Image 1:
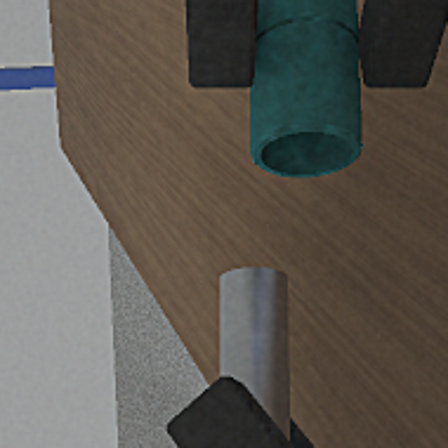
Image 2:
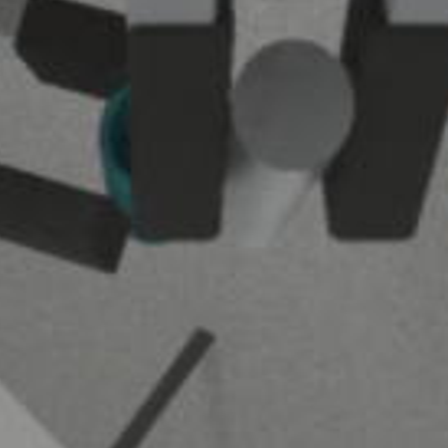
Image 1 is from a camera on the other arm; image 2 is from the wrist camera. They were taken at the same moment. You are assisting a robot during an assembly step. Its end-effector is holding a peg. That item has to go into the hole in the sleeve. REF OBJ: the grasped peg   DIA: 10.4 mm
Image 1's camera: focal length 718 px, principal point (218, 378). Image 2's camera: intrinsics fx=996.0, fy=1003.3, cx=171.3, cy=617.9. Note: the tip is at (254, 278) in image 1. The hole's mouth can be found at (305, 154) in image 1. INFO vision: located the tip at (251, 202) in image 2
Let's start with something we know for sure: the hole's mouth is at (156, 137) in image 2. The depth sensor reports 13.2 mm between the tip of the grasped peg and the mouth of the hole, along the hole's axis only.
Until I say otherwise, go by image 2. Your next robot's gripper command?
Move the peg 11.2 mm left and 10.8 mm up in the image. Then push it straight in.
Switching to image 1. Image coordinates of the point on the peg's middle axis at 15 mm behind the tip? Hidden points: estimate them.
(254, 374)
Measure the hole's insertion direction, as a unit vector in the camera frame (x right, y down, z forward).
[0.00, -0.99, 0.17]
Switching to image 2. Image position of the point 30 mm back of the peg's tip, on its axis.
(284, 125)
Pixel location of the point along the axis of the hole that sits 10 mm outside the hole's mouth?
(157, 112)
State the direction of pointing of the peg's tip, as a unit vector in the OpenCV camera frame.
[-0.02, -0.18, 0.98]
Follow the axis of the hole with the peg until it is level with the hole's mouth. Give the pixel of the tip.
(241, 225)
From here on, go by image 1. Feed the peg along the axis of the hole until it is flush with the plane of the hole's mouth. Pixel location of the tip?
(253, 197)
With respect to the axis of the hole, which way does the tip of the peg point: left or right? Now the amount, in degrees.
0 deg
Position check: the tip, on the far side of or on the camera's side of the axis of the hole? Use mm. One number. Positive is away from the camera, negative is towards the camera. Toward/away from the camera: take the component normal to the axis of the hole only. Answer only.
13.5
